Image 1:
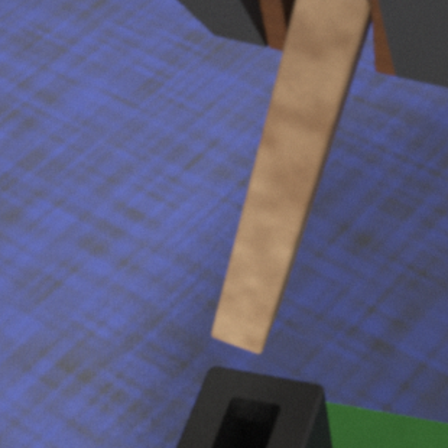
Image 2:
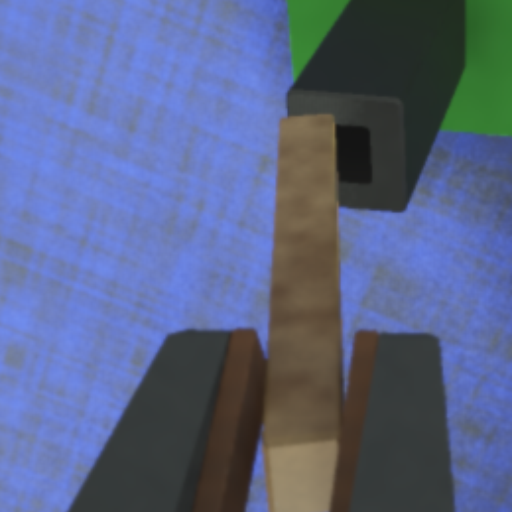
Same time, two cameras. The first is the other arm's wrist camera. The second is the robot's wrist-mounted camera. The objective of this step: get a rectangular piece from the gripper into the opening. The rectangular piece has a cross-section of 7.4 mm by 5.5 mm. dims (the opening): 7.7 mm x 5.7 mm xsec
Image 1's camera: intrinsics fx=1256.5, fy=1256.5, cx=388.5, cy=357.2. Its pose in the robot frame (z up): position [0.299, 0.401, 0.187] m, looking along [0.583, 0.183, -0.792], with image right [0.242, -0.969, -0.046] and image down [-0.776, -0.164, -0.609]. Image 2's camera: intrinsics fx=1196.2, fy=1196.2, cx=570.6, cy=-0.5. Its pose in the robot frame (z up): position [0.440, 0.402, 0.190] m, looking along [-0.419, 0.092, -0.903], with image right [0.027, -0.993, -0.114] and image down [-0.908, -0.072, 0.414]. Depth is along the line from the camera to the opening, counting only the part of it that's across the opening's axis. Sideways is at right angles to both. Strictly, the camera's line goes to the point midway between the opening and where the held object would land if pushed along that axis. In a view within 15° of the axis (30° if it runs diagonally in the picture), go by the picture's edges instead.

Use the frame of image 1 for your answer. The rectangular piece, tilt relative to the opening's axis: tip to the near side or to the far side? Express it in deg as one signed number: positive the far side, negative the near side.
7
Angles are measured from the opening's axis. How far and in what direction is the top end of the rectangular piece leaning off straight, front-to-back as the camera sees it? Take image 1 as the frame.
7° toward the camera
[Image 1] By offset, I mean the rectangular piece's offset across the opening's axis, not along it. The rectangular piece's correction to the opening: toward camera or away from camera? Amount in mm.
Toward camera, 6.6 mm.
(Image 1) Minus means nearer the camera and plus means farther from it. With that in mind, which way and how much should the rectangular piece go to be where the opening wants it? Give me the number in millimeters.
-6.6 mm
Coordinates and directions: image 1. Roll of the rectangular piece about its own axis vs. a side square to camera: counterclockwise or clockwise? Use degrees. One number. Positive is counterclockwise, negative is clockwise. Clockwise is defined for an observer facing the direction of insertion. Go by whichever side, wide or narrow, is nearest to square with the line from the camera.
-5
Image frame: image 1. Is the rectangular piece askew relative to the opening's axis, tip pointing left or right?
left
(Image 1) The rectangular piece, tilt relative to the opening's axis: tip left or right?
left
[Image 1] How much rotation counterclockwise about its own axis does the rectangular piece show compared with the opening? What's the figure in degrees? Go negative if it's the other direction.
0
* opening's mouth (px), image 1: (245, 429)
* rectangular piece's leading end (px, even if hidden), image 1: (246, 320)
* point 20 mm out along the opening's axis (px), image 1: (216, 308)
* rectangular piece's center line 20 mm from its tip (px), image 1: (282, 194)
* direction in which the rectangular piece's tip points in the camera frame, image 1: [-0.26, 0.55, 0.80]
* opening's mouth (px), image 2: (346, 154)
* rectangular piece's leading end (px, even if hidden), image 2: (308, 144)
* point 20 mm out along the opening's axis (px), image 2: (288, 262)
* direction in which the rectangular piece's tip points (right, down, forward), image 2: [-0.19, -0.39, 0.90]
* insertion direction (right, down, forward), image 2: [0.11, -0.41, 0.90]
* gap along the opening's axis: 9.5 mm
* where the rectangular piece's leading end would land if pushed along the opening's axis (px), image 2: (335, 99)
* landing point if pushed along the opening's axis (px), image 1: (257, 376)
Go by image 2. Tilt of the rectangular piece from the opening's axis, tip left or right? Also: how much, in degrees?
15 degrees left
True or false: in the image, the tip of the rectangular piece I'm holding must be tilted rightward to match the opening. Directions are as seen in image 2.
True
